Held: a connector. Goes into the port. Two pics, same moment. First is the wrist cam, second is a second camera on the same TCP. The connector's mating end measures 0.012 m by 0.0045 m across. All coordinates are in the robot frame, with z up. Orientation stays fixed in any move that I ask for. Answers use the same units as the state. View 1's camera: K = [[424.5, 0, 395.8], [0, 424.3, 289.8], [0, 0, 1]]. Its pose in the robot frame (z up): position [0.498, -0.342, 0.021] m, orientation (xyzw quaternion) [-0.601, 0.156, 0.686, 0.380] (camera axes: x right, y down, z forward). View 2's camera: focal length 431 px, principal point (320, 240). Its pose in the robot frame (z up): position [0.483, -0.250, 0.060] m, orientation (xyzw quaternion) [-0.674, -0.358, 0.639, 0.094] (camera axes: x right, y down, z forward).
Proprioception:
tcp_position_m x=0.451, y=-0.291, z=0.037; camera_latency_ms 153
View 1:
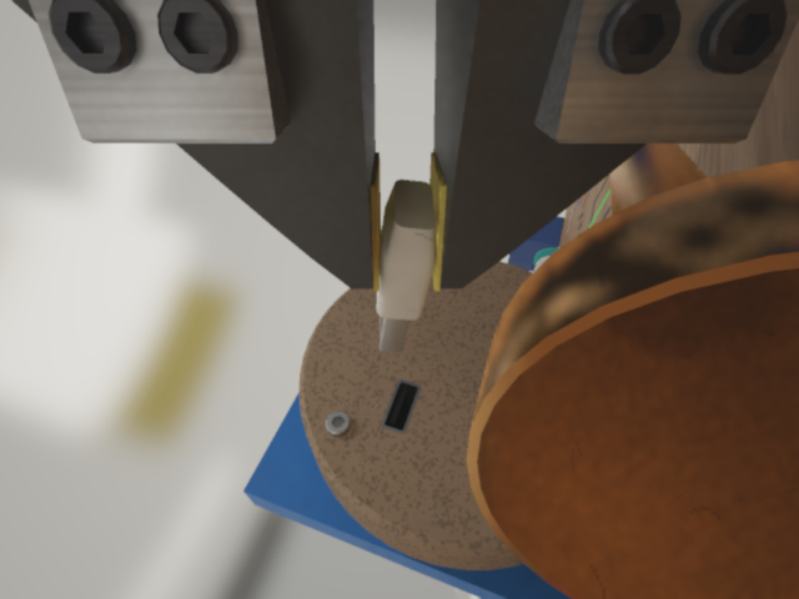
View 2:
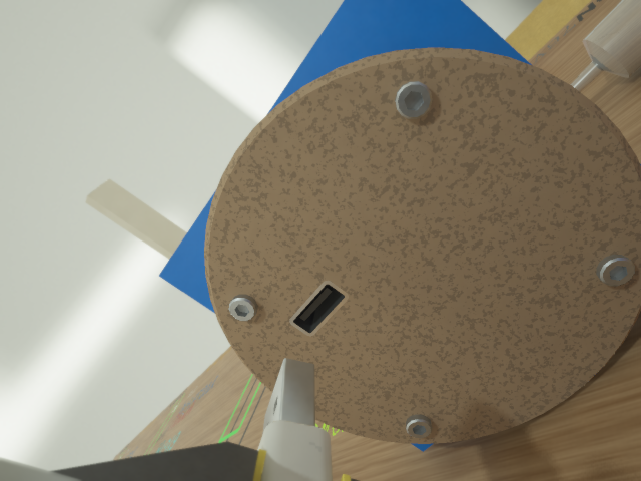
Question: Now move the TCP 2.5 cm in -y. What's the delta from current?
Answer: x=0.000, y=-0.025, z=0.000
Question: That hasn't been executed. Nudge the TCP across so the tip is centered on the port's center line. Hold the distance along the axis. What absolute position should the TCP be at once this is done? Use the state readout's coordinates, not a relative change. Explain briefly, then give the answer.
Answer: Now at x=0.451, y=-0.291, z=0.037
Move by x=0.000, y=-0.002, z=-0.003
x: 0.451 + 0.000 = 0.451
y: -0.291 - 0.002 = -0.293
z: 0.037 - 0.003 = 0.034
=> x=0.451, y=-0.293, z=0.034
